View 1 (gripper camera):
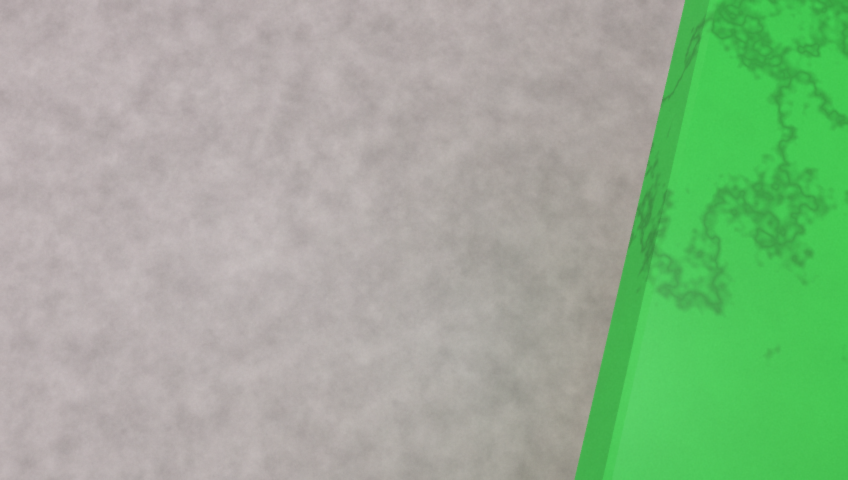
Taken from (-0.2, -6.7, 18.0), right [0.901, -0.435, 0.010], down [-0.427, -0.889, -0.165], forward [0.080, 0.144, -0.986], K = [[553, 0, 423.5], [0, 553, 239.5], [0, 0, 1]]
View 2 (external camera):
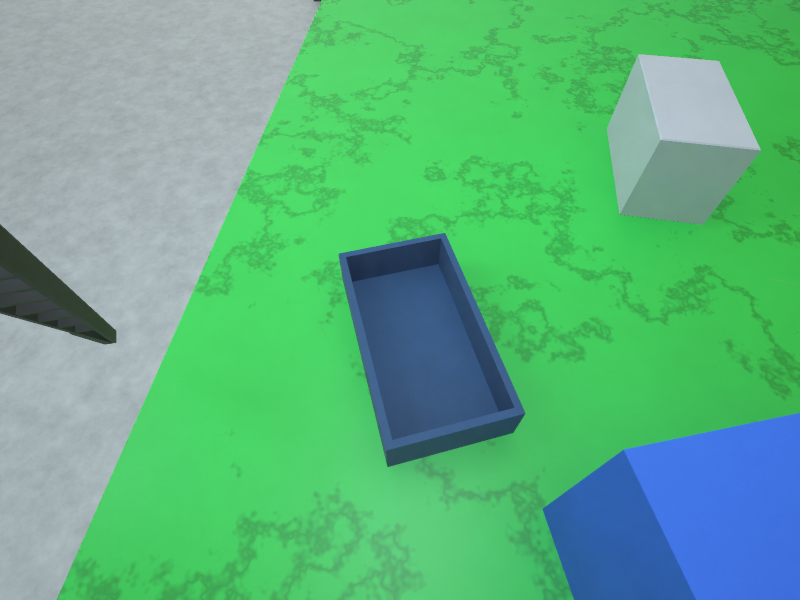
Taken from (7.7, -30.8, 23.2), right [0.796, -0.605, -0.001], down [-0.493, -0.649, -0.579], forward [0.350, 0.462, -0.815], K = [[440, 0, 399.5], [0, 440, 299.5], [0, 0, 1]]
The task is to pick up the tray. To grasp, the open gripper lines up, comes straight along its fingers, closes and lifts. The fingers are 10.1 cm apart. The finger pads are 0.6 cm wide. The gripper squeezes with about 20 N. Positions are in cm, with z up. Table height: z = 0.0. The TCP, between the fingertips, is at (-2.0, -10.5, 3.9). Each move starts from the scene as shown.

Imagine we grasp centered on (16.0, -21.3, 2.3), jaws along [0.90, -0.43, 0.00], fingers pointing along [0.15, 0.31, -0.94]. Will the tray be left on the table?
No.

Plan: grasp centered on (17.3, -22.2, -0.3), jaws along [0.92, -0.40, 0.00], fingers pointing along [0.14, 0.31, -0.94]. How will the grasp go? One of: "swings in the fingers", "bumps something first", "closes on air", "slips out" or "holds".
bumps something first

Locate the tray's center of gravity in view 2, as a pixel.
(419, 340)

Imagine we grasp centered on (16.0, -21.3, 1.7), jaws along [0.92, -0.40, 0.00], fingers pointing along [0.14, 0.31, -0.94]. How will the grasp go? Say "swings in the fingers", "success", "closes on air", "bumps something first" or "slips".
success

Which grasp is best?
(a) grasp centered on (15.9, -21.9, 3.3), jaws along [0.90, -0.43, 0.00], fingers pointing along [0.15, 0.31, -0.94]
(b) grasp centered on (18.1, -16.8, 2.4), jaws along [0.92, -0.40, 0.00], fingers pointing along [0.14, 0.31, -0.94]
(b)

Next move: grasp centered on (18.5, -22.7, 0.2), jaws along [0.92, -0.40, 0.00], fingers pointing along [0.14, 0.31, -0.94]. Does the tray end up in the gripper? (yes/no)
no
